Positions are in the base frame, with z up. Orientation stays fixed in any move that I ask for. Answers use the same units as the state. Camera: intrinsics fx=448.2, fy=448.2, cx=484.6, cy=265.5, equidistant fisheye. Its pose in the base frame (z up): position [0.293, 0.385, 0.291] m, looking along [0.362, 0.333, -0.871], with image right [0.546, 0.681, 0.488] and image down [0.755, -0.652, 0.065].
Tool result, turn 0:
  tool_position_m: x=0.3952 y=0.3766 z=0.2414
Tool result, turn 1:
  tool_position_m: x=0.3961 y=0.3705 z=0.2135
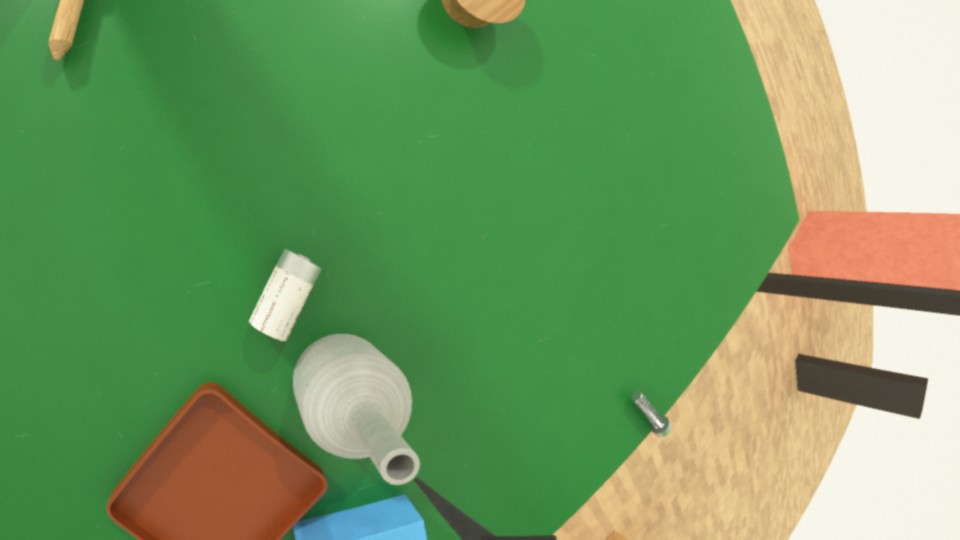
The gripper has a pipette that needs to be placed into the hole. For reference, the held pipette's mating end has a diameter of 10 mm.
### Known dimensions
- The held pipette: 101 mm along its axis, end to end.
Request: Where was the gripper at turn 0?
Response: x=0.3952 y=0.3766 z=0.2414
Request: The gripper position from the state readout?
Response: x=0.3961 y=0.3705 z=0.2135
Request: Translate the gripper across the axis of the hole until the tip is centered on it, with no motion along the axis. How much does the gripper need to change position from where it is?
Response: x=0.0096 y=-0.0040 z=0.0000
